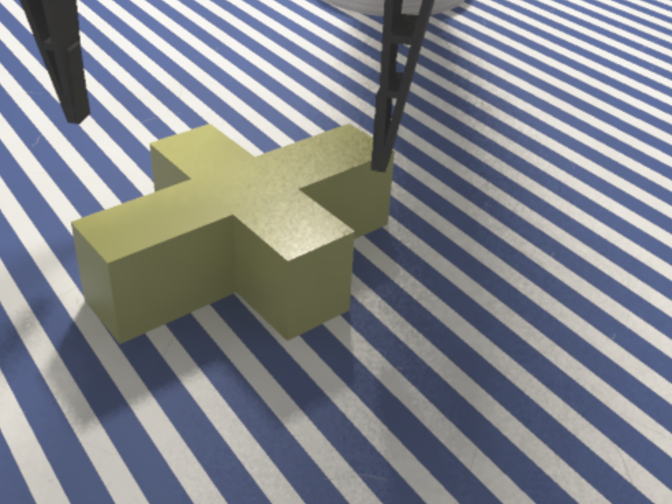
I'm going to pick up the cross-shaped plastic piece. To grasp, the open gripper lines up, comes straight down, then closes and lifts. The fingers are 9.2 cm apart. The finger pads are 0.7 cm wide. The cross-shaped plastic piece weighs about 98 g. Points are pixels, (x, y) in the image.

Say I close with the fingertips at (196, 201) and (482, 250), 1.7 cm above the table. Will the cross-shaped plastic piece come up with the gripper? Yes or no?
No
